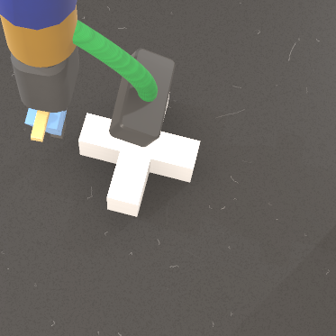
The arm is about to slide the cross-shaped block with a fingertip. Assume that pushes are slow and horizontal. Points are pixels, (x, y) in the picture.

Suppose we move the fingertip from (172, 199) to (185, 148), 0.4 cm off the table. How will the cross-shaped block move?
It slides, and turns counterclockwise by about 35° (seen from above).
